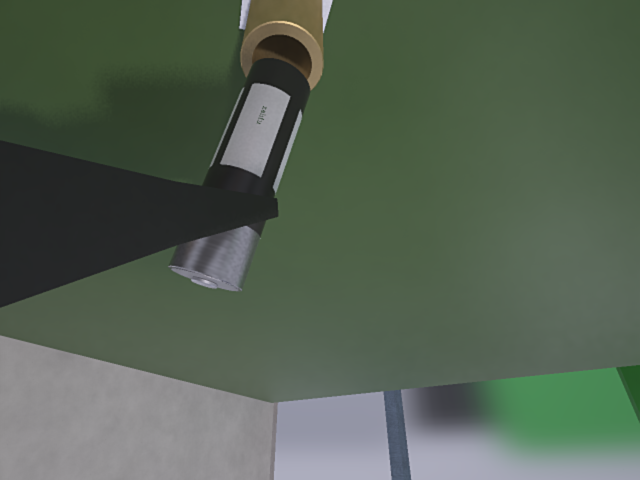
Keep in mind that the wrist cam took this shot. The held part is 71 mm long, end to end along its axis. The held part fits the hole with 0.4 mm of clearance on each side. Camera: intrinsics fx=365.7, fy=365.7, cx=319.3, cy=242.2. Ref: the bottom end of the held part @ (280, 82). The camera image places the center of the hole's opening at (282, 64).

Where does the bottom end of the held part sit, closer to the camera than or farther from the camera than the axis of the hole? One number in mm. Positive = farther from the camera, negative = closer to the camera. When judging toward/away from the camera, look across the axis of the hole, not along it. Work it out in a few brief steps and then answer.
Leading end at (280, 82), hole at (282, 64)
Gap along the axis ≈ 15.0 mm
Pushed straight in, it lands at (282, 56)
Its miss has a component of 7.9 px closer to the camera
Scale that way ≈ 2.63 px/mm
Offset = 7.9 / 2.63 = 3.0 mm
Answer: -3.0
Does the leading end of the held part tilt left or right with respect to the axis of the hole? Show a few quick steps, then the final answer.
Leading end at (280, 82)
50 mm back along its center line: (229, 216)
If it were straight, that would be at (270, 198)
The difference has a component of 41.7 px left
At about 3.66 px/mm, that's 41.7 / 3.66 = 11.4 mm
Its tail end leans asin(11.4 / 50) = 13° that way, so its leading end points right
Answer: right
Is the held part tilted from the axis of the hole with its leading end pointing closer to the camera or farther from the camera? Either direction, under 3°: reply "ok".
closer
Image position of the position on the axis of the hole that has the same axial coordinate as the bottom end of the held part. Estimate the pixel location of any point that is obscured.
(279, 90)
